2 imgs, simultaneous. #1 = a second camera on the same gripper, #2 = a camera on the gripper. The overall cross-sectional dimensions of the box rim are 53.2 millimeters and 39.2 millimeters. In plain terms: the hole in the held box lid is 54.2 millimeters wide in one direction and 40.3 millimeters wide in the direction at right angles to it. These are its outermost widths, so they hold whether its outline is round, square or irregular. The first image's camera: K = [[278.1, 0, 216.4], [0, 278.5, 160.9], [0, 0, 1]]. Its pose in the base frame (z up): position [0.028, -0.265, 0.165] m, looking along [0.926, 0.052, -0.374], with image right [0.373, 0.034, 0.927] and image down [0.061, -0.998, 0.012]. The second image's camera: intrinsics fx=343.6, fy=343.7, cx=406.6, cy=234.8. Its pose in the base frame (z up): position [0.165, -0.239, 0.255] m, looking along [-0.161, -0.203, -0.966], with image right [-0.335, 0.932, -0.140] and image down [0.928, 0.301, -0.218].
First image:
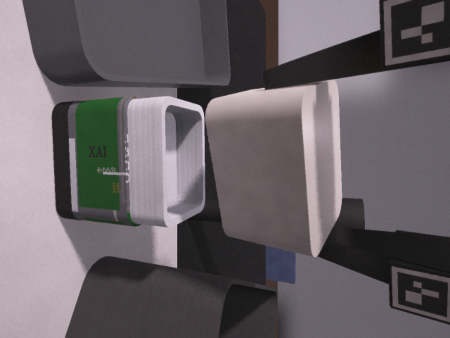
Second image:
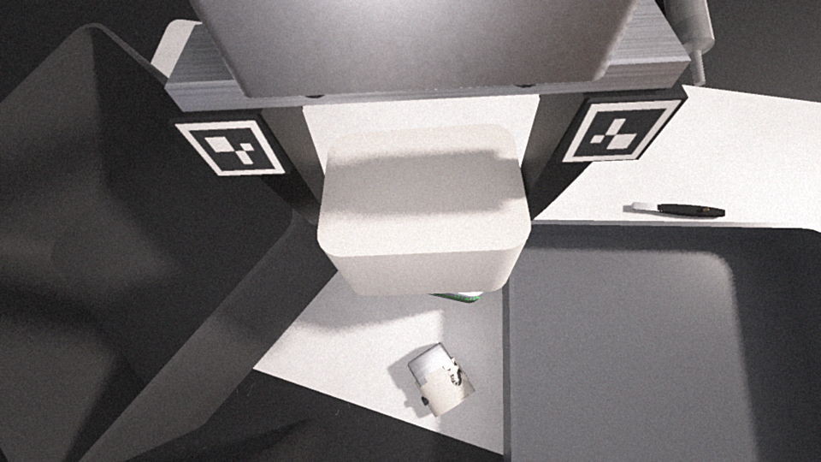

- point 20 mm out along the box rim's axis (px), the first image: [228, 161]

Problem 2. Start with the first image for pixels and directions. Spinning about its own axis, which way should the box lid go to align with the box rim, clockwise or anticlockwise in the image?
It should go clockwise.
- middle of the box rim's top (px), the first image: [186, 160]
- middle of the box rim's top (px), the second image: [432, 241]

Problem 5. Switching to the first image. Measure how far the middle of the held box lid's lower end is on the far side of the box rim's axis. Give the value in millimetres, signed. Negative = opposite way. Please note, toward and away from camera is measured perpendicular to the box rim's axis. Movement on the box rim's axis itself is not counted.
4

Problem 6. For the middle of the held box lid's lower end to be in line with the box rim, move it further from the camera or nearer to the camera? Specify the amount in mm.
nearer, 4 mm
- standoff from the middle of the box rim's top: 25 mm
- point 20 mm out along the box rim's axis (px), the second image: [428, 231]
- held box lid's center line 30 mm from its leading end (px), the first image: [313, 163]
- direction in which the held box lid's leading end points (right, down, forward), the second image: [0.09, 0.45, 0.89]
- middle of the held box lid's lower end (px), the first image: [242, 160]
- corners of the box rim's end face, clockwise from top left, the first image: [161, 93], [204, 106], [205, 209], [164, 231]
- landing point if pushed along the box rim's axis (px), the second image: [430, 250]

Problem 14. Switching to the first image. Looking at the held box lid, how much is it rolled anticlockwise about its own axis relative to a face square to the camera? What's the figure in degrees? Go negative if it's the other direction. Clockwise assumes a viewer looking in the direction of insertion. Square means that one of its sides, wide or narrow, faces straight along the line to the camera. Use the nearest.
19
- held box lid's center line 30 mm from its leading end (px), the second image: [421, 193]

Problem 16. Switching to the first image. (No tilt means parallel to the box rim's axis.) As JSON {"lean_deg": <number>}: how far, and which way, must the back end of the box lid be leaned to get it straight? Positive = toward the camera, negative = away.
{"lean_deg": -14}

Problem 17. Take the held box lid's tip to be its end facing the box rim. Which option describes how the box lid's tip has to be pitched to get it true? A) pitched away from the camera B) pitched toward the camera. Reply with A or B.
B
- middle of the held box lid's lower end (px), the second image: [425, 238]

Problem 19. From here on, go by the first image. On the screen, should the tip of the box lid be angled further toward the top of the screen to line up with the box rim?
No

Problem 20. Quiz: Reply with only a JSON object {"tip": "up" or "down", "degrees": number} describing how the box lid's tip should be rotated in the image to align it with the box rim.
{"tip": "down", "degrees": 2}
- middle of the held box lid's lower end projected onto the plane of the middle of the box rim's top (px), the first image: [190, 159]
